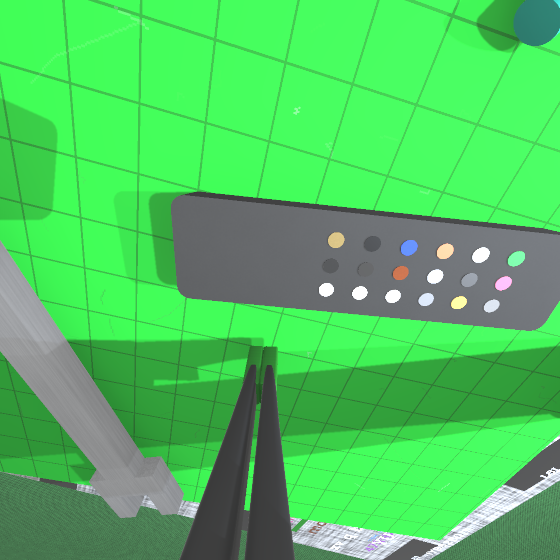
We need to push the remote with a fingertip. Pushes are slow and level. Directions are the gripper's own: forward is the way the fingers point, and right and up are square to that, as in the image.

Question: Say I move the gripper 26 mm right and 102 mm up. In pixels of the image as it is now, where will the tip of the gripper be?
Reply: [322, 166]

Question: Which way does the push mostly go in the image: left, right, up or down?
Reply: up

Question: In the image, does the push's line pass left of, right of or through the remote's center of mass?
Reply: Left of it

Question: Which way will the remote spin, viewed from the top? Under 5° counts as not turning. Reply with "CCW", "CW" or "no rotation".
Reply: CW
